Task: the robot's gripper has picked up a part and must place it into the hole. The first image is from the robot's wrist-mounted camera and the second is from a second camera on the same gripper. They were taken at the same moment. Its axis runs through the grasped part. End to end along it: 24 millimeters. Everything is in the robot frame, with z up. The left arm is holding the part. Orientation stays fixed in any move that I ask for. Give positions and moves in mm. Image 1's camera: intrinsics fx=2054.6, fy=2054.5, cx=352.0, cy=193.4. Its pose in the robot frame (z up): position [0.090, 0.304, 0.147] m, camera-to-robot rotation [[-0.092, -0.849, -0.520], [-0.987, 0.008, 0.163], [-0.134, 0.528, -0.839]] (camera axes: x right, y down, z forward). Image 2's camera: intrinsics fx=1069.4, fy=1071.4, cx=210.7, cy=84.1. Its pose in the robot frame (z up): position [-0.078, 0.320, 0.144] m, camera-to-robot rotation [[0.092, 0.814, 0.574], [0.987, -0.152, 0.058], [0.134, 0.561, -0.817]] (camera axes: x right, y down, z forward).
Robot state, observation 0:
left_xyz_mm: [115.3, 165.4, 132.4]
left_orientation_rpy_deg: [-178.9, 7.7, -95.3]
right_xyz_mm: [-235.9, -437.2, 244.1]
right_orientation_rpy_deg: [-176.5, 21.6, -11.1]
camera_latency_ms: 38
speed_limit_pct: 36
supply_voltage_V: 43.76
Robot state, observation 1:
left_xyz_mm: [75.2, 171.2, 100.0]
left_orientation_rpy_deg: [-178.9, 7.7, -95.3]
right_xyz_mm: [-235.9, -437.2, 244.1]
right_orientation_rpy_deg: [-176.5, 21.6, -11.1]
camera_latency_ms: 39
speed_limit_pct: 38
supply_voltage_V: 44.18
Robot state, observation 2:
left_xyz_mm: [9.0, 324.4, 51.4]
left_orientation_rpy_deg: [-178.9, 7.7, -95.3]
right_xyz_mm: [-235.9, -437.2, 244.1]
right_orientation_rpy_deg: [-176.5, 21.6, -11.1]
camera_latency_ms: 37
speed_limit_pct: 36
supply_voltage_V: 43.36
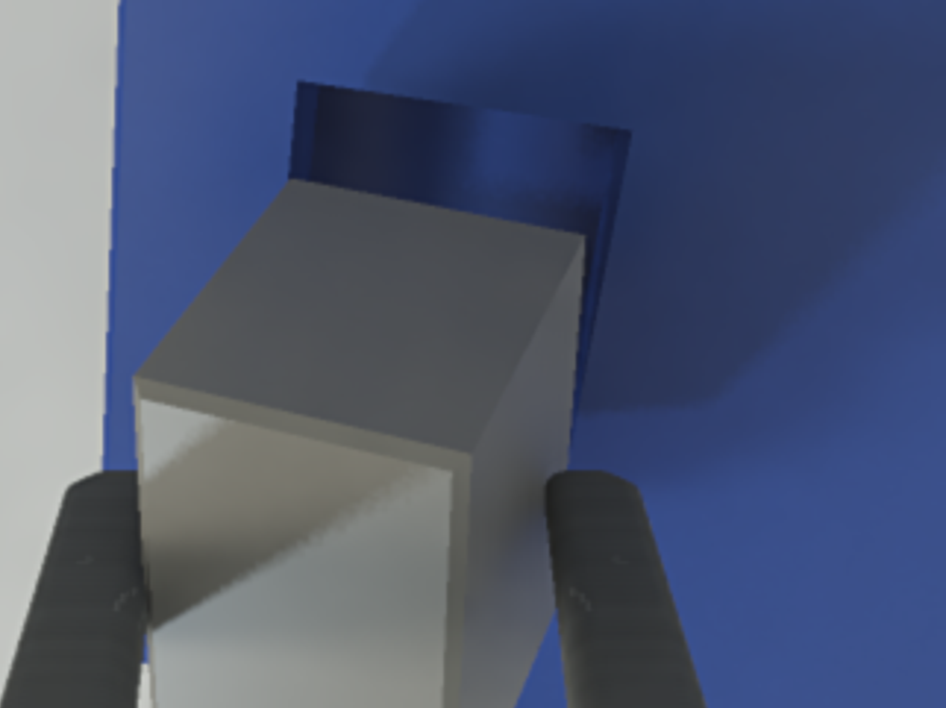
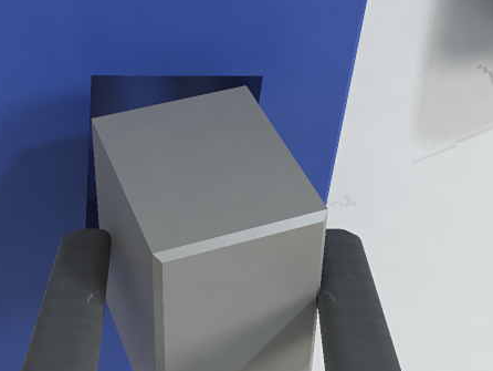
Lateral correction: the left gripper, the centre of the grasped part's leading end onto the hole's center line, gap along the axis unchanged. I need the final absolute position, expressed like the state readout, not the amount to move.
[11.6, 324.6, 51.4]
